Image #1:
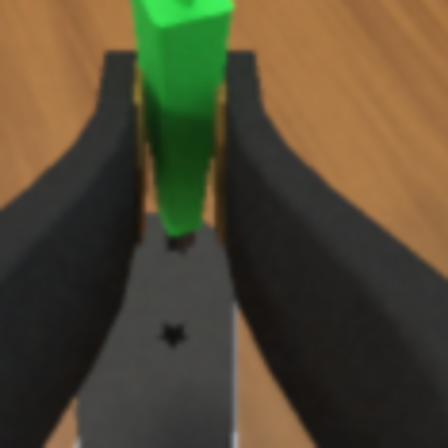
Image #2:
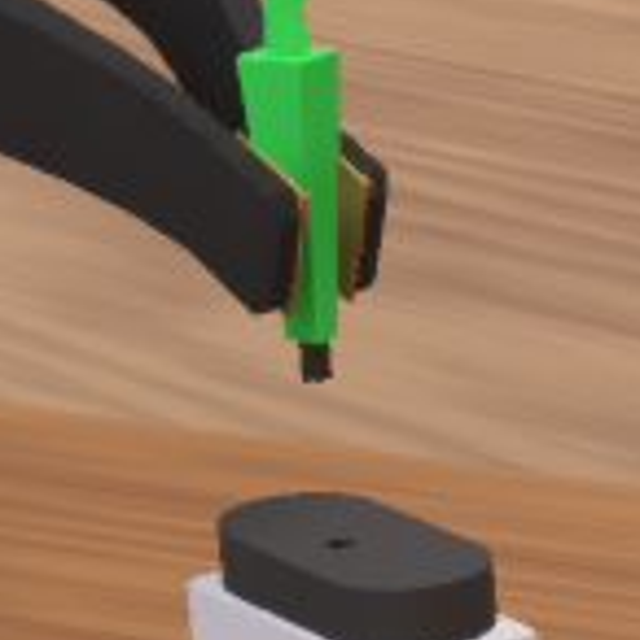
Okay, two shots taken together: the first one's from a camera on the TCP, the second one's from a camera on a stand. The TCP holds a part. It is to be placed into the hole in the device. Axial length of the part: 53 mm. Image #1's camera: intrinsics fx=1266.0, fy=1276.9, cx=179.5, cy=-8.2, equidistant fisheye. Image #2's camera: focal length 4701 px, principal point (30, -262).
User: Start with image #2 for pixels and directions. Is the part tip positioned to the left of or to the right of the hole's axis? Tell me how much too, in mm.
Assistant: 1.2 mm left
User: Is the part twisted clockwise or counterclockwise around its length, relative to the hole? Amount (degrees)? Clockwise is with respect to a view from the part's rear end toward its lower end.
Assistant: Unclear from this view: somewhere between 5° clockwise and 31° counterclockwise. I'd look again from closer, or from another side.
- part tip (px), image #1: (179, 244)
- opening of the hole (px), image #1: (173, 334)
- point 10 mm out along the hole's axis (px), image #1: (173, 290)
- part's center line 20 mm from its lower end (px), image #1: (179, 130)
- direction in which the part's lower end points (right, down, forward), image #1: [0.00, 0.77, 0.64]
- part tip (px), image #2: (315, 379)
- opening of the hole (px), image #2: (340, 543)
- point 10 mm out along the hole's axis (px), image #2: (333, 464)
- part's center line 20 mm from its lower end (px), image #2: (301, 219)
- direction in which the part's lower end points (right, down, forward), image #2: [0.09, 0.99, 0.13]
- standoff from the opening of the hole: 20.7 mm
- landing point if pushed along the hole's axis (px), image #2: (330, 543)
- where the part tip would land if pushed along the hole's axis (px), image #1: (179, 341)
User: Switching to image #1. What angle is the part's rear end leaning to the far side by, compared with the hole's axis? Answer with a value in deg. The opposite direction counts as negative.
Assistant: 0
